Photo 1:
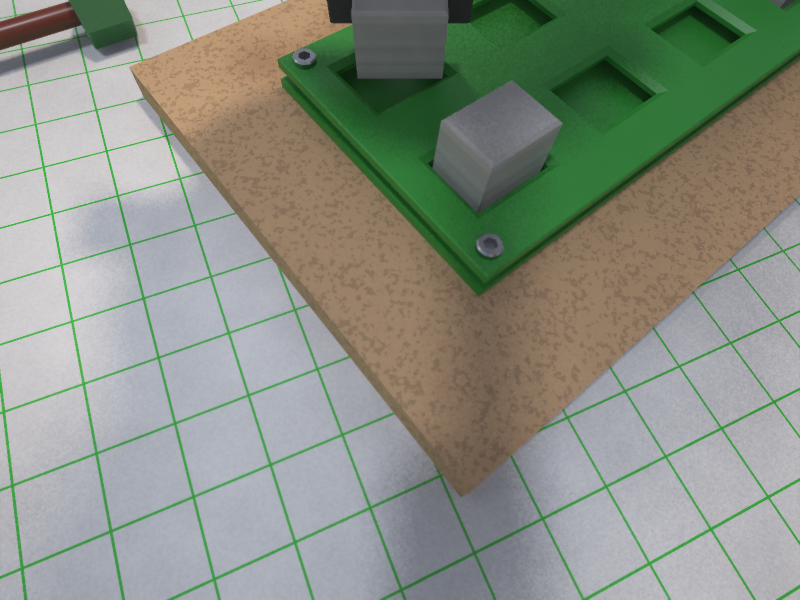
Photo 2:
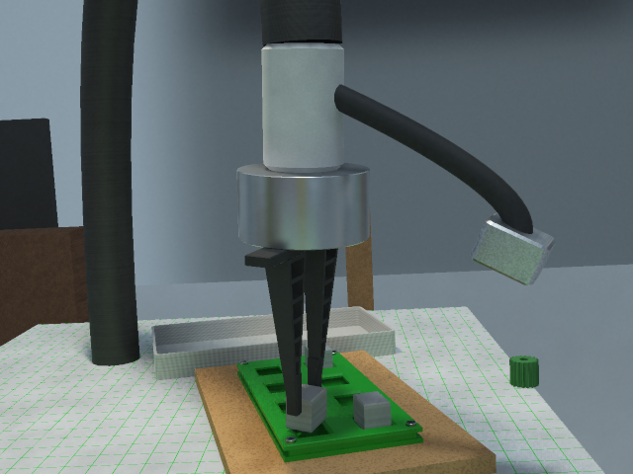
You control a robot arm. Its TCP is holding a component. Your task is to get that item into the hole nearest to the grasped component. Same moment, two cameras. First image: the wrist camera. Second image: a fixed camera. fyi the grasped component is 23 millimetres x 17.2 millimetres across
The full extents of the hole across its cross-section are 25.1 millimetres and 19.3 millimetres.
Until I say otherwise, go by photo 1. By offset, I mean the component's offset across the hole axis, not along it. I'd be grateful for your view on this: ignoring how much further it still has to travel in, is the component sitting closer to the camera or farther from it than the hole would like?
farther
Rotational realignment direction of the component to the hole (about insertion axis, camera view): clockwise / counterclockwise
counterclockwise
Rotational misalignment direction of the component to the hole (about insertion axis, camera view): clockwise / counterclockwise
clockwise
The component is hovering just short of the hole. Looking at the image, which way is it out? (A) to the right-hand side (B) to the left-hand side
A
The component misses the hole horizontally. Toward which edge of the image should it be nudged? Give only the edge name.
left
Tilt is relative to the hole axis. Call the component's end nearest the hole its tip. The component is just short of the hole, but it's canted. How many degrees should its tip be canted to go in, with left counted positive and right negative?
+4°
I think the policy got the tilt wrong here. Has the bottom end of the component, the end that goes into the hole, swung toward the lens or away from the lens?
away
